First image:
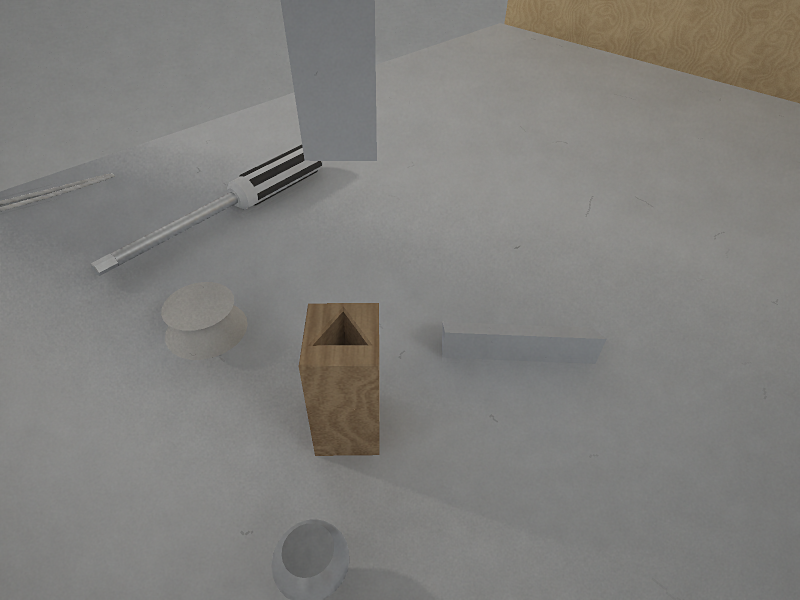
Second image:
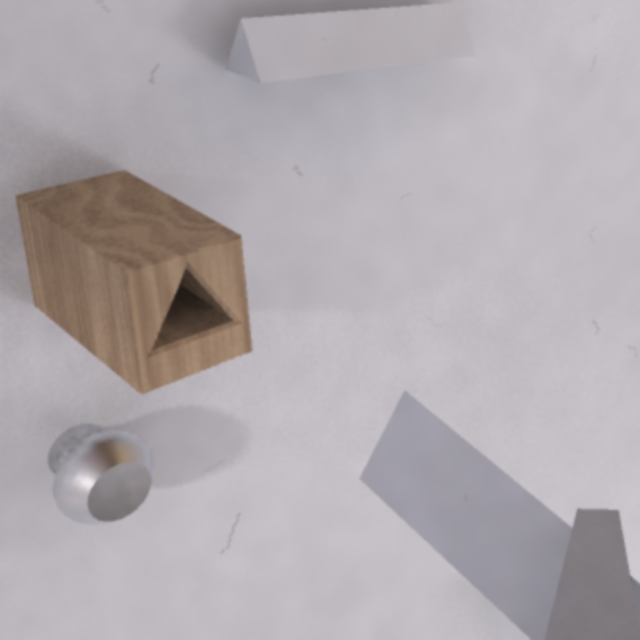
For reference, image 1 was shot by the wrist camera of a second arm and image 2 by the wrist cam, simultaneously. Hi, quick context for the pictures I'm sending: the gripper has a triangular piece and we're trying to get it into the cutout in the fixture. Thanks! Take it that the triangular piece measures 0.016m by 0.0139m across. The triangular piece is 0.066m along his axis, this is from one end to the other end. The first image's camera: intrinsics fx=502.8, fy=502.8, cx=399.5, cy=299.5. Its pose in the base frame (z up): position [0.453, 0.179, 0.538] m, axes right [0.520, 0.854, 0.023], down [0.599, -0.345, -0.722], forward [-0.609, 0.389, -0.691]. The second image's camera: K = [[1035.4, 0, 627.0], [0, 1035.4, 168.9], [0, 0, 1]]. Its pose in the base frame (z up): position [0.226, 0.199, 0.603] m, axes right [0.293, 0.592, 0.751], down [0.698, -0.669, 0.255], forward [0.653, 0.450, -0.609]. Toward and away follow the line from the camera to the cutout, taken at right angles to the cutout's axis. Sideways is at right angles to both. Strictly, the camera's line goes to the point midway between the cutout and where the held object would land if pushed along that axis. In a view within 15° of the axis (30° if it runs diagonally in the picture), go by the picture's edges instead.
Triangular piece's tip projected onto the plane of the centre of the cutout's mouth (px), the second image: (210, 308)
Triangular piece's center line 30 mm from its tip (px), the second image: (526, 543)

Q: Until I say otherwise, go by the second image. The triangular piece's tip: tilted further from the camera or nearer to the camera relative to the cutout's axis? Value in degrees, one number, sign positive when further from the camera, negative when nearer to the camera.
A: -6
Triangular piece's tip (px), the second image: (401, 435)
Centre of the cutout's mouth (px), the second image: (193, 314)

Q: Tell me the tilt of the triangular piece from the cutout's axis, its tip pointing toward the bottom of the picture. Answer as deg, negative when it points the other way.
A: -5

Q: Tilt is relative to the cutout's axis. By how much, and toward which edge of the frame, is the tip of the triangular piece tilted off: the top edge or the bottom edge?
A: 5° toward the top edge
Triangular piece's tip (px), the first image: (341, 148)
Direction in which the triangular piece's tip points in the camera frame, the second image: [-0.74, -0.39, 0.56]
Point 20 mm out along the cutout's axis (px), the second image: (246, 351)

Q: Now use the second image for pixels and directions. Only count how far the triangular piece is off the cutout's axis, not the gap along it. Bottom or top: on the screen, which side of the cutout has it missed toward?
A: top

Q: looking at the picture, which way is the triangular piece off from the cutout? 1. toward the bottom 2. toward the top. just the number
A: 2
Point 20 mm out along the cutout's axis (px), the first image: (337, 284)
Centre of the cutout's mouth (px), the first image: (341, 331)
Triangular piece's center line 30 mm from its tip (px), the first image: (330, 6)

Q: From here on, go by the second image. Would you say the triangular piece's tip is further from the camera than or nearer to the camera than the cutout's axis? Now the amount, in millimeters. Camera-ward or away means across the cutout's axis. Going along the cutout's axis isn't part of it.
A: Further, 2 mm
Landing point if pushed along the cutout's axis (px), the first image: (353, 331)
